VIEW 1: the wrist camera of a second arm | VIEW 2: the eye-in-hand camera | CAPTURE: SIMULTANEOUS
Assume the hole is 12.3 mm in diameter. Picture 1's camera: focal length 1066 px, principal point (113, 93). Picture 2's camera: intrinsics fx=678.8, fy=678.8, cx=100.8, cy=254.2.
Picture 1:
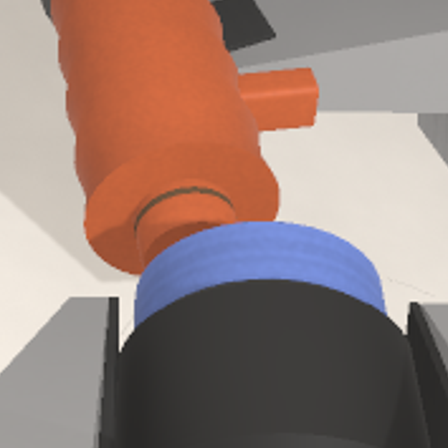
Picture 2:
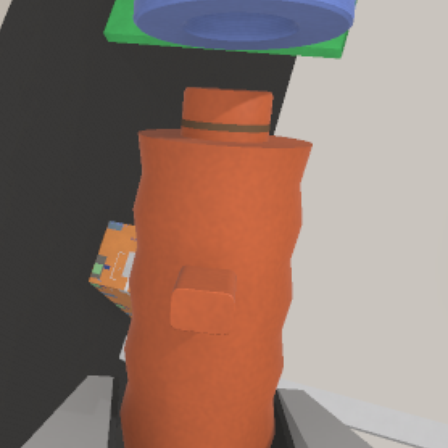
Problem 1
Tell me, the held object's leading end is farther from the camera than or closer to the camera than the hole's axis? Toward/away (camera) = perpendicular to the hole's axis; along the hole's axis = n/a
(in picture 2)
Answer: farther
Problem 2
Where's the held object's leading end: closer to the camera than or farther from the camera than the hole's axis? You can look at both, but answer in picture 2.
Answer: farther
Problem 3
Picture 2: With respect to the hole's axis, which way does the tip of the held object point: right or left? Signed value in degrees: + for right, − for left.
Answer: 1
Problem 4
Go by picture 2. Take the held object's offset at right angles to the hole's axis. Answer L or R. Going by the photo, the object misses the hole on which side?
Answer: L
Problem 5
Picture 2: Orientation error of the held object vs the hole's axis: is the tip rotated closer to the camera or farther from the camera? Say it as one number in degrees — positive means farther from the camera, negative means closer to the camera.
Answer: -10
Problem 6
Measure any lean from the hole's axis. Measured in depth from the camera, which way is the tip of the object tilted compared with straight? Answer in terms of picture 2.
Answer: Toward the camera
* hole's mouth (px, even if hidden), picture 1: (257, 297)
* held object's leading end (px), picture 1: (193, 255)
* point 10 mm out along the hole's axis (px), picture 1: (250, 220)
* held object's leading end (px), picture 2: (228, 89)
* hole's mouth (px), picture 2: (239, 28)
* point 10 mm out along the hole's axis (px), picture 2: (233, 117)
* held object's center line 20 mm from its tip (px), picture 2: (213, 247)
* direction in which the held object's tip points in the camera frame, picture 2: [0.05, -0.96, -0.26]
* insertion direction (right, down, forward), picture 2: [0.06, -0.99, -0.09]
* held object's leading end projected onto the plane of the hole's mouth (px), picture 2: (232, 40)
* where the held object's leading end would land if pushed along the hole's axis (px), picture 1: (194, 302)
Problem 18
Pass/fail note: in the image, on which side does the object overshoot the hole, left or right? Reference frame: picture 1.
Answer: Left
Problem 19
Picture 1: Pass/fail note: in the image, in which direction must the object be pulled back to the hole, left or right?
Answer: Right
